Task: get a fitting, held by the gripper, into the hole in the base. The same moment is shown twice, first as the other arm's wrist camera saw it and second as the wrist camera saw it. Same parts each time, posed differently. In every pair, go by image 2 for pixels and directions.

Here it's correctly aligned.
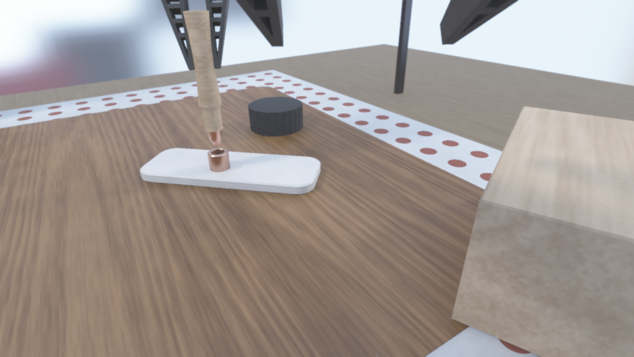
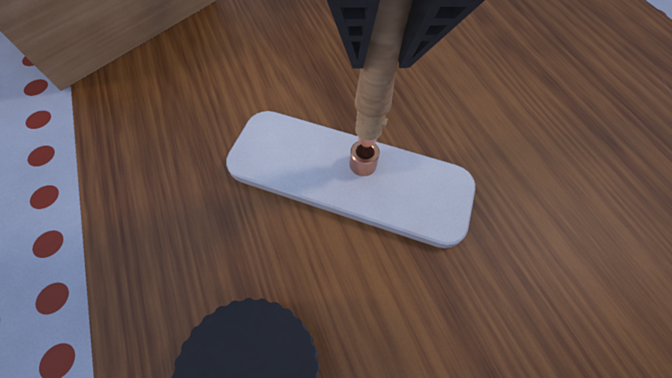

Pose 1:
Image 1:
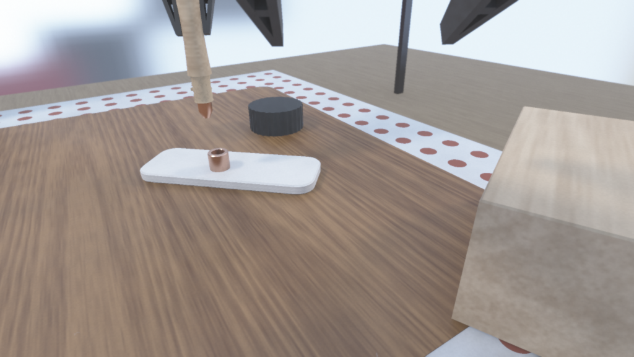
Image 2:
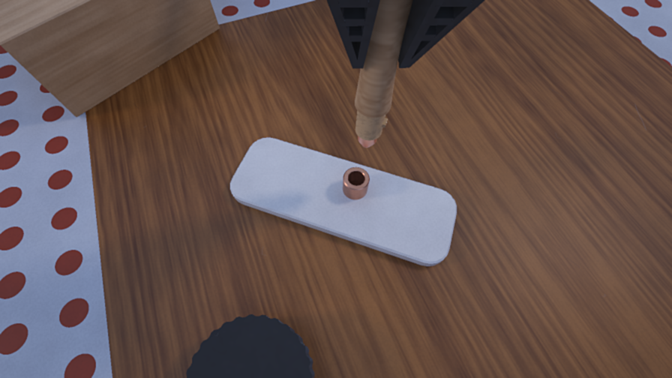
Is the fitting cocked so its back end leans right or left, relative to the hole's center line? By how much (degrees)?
0°
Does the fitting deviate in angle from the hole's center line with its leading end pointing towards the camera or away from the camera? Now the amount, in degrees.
0°

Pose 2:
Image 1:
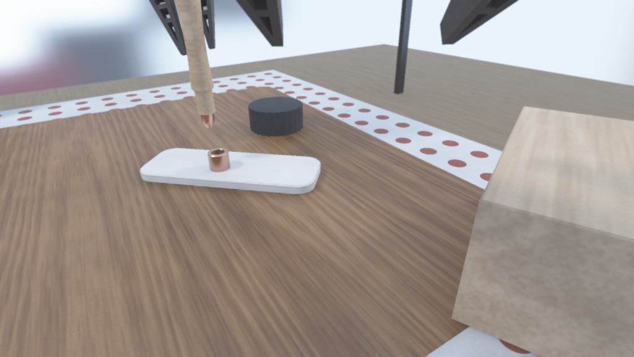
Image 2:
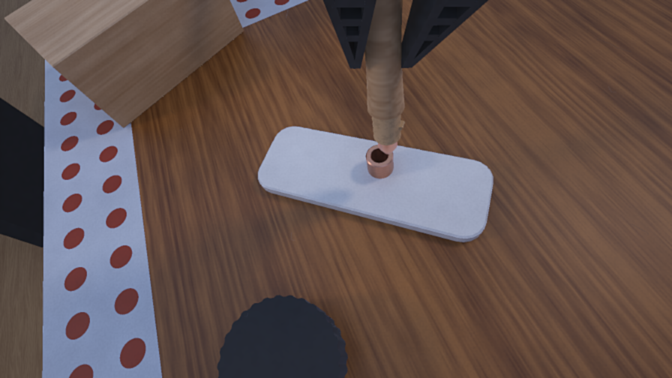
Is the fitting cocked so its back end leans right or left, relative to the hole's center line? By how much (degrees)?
0°
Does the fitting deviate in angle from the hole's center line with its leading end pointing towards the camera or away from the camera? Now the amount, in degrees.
towards, 4°

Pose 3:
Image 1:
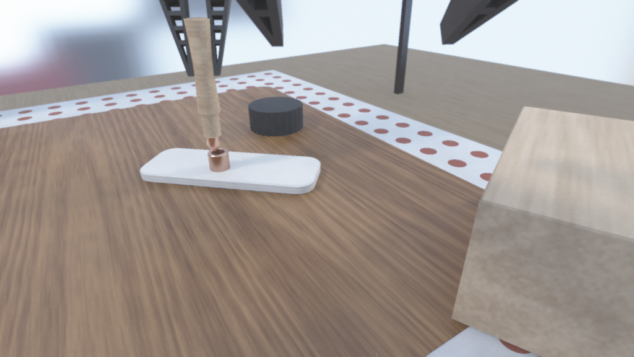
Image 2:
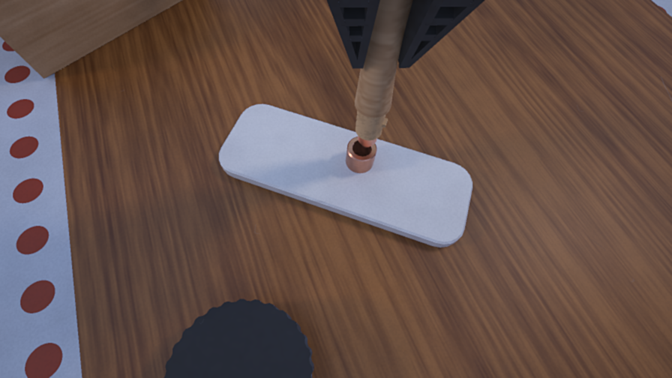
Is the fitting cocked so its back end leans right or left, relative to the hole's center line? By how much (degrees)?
left, 2°
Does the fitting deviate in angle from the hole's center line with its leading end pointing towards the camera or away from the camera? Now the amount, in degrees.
towards, 2°
